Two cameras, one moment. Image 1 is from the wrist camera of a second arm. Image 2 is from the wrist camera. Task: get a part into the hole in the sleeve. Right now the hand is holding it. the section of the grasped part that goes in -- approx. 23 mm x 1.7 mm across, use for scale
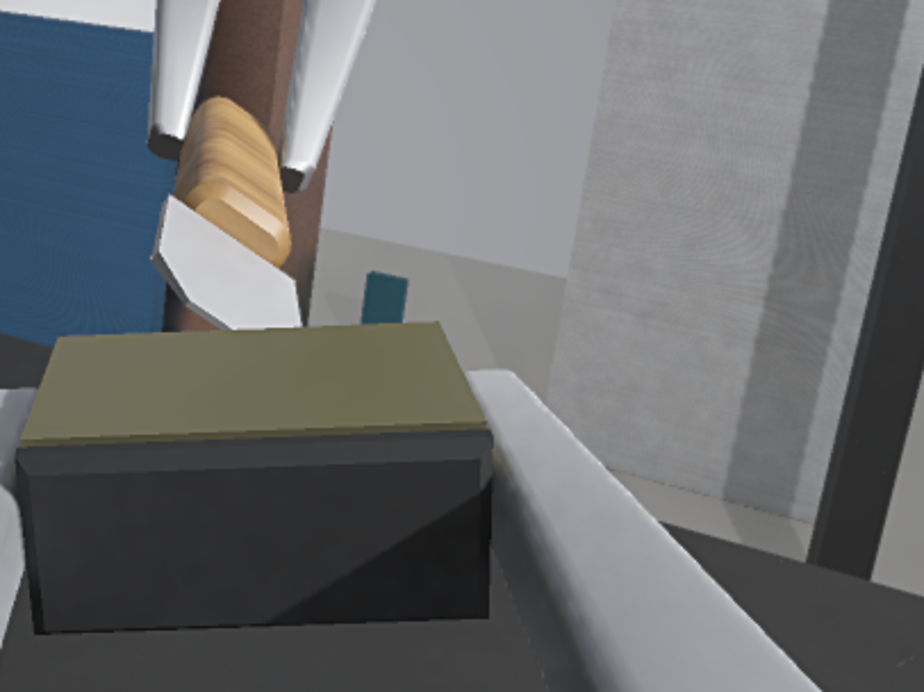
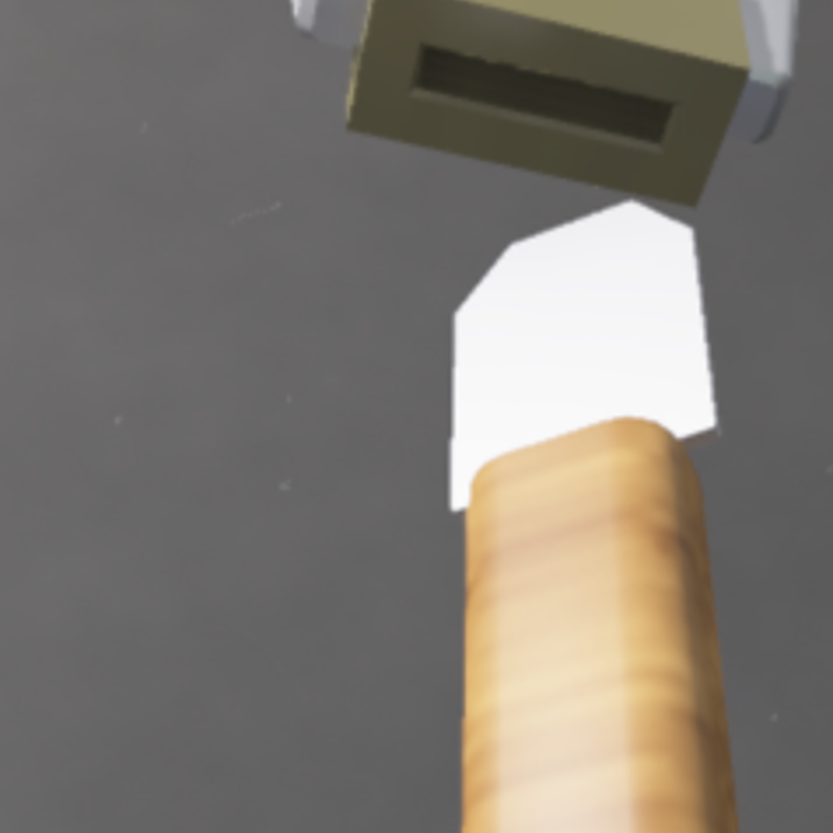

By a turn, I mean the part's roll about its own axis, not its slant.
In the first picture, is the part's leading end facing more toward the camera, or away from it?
Toward
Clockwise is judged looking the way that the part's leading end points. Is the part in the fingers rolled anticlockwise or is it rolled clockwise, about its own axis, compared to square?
Anticlockwise
